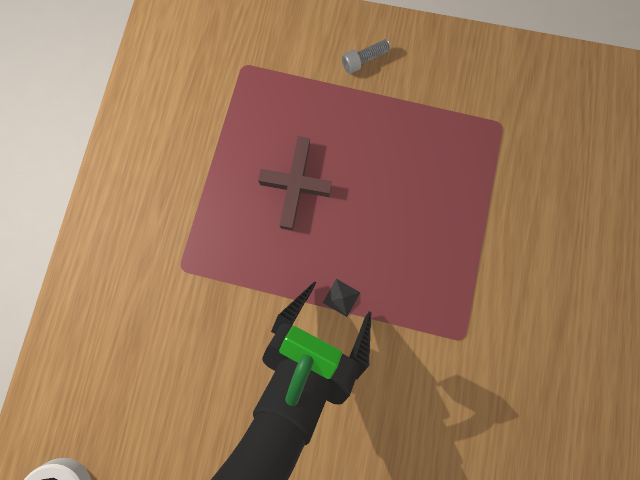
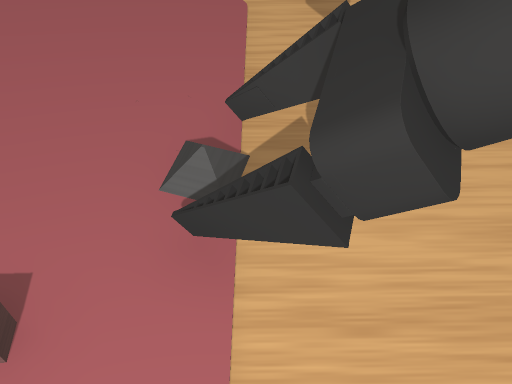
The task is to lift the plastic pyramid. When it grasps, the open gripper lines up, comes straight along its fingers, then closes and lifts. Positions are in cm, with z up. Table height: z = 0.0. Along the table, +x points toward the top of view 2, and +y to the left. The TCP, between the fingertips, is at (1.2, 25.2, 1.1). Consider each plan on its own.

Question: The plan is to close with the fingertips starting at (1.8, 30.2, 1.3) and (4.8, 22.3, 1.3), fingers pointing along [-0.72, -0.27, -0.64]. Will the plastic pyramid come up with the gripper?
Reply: No

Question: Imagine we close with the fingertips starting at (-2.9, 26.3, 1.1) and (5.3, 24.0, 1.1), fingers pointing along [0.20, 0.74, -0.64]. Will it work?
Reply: No

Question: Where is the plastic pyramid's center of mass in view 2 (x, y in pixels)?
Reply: (205, 165)
